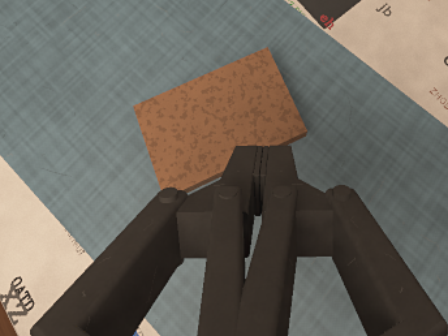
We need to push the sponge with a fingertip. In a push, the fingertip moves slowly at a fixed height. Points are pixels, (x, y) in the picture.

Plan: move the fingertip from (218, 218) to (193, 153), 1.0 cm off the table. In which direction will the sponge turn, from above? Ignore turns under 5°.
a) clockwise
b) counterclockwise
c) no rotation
a

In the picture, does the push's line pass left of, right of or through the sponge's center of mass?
Left of it

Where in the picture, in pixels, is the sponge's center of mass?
(222, 121)

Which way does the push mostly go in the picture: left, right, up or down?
up
